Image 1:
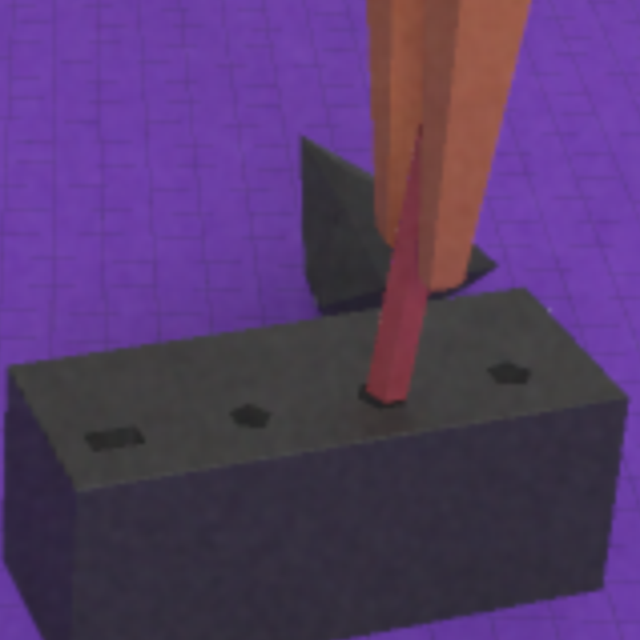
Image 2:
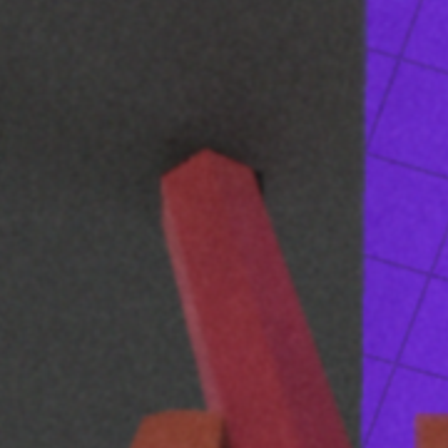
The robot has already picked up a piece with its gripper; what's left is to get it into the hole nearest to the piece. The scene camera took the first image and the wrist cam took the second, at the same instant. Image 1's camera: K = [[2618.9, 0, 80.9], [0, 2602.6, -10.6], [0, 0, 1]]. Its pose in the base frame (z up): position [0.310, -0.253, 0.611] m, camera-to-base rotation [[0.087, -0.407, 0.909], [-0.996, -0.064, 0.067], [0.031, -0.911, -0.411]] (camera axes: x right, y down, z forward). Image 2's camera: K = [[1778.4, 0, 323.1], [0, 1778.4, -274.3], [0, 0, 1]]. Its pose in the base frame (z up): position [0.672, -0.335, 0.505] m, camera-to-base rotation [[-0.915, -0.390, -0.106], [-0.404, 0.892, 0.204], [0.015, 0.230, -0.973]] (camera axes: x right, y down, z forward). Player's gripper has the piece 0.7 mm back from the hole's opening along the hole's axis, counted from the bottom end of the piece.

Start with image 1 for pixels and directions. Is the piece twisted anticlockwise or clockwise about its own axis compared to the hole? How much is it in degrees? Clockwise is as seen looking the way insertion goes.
0°
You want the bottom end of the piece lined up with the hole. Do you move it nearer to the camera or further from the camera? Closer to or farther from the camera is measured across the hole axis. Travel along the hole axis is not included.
nearer
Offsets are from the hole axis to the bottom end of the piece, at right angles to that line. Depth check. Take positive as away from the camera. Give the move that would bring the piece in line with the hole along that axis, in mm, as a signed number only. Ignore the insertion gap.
-0.9
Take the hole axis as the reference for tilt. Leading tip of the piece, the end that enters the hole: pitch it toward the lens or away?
Toward the lens
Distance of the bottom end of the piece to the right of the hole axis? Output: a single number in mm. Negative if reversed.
0.7
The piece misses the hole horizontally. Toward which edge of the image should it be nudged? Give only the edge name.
left
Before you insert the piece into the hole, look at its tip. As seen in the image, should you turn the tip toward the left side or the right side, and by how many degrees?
The right side, 4 degrees
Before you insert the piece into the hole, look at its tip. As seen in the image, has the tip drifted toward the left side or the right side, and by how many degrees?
The left side, 4 degrees
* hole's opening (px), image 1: (382, 394)
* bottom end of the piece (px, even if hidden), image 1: (387, 388)
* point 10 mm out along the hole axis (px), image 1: (387, 339)
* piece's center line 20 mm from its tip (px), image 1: (406, 291)
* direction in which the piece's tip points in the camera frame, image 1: [-0.08, 0.81, 0.57]
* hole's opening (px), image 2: (213, 201)
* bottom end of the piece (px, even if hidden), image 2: (205, 193)
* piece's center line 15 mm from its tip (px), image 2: (241, 311)
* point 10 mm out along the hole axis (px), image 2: (206, 276)
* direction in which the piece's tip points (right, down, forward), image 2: [-0.21, -0.24, 0.95]
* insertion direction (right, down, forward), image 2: [-0.02, -0.23, 0.97]
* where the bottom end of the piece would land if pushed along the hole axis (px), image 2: (206, 188)
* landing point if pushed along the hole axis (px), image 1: (386, 392)
